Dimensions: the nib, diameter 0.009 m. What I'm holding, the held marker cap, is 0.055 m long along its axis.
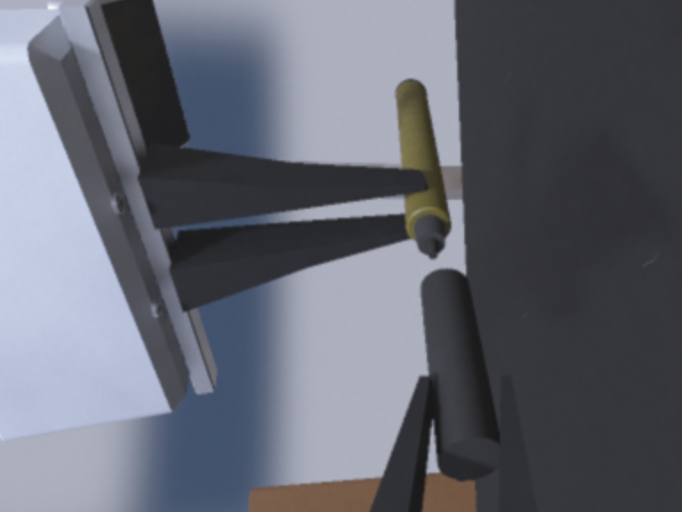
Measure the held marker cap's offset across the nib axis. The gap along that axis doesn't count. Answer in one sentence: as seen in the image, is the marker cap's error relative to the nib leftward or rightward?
Its error is rightward.
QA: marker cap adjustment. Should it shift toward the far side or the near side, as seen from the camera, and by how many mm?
Near side, 3.8 mm
